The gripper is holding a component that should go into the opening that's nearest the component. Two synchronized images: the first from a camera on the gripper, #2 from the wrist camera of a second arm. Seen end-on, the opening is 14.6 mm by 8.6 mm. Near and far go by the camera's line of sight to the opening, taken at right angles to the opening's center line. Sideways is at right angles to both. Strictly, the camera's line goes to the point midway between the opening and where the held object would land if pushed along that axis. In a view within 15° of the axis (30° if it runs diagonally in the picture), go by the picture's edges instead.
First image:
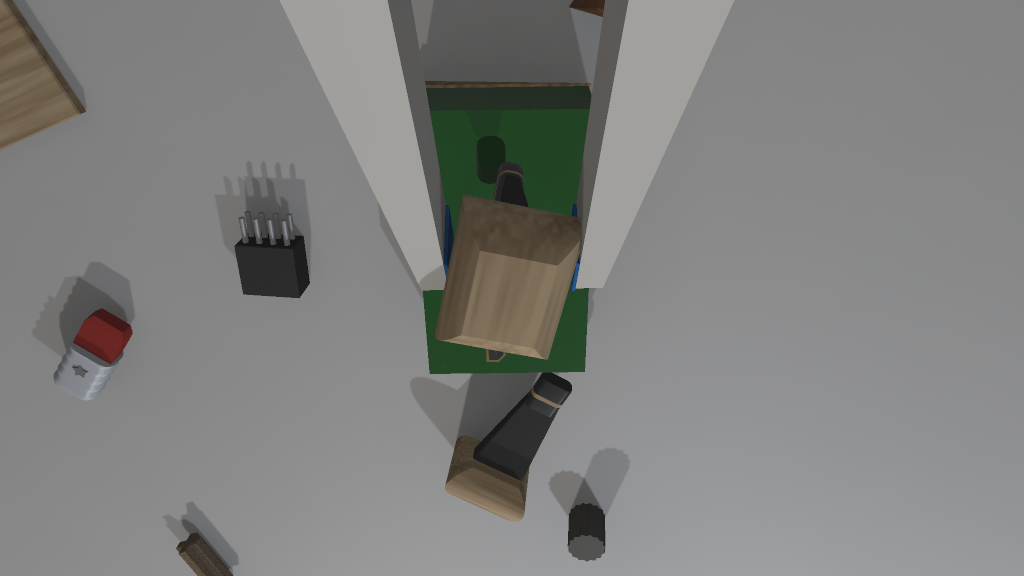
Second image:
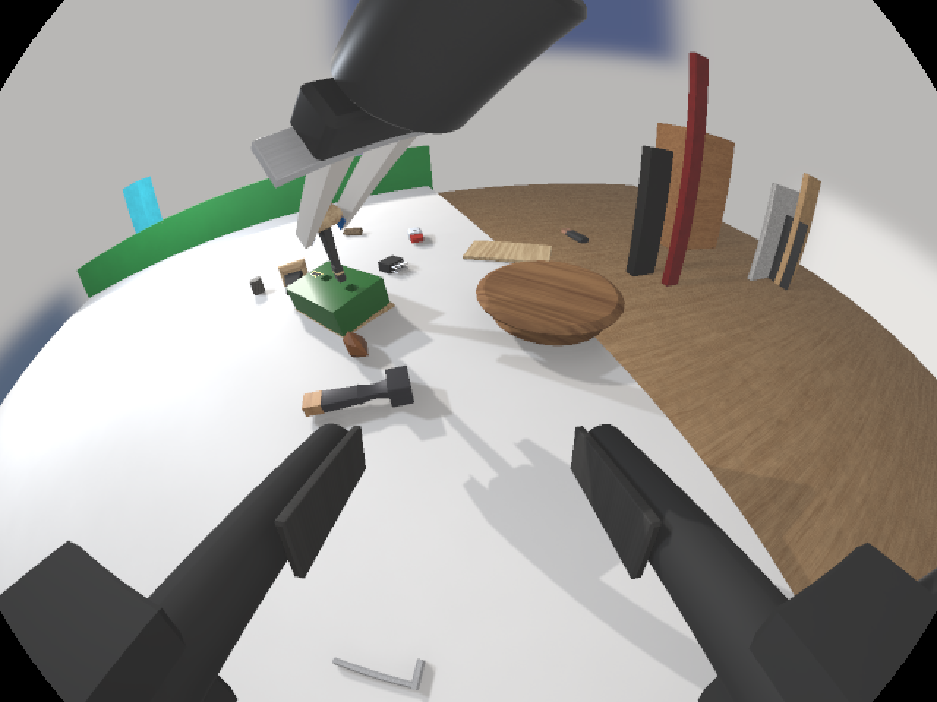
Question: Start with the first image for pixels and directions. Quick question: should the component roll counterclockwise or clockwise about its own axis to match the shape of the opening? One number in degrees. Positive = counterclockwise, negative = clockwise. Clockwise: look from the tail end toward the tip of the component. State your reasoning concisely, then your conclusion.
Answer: Across its tip, its midline runs from [496, 180] to [519, 185]
Matched to the opening, that would run from [496, 183] to [519, 182]
So it's rolled about 13° clockwise
Answer: 13

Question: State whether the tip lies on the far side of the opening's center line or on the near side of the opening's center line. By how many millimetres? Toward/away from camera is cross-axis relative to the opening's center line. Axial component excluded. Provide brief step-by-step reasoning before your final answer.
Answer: The first image: tip at [507, 183], opening at [490, 160]
The second image: tip at [341, 279], opening at [351, 287]
Let g be the gap along the axis, d the offset away from the first image's camera, and s the offset to the right in the first image
s ≈ 5.0 mm
In the first image it looks 6.0 mm out along the axis: 0.33 g + 0.94 d - 0.03 s = 6.0
In the second image it looks 9.7 mm out along the axis: 0.89 g + 0.41 d - 0.19 s = 9.7
Solving: g = 10.7 mm, d = 2.8 mm
Answer: Far side, 2.8 mm

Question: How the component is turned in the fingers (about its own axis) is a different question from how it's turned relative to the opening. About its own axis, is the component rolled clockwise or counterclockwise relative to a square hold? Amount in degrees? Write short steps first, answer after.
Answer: Across its tip, its midline runs from [496, 180] to [519, 185]
Square in the fingers, that would run from [496, 183] to [519, 182]
So it's rolled about 13° clockwise
Answer: Clockwise, 13 degrees
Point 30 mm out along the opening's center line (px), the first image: [488, 199]
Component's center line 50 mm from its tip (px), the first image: [508, 264]
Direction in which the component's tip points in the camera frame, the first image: [-0.01, -0.49, 0.87]
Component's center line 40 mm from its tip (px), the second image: [325, 236]
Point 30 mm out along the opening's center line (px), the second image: [340, 256]
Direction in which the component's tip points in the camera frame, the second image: [0.11, 0.72, 0.68]
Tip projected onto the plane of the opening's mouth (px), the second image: [345, 289]
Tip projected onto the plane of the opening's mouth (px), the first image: [507, 169]
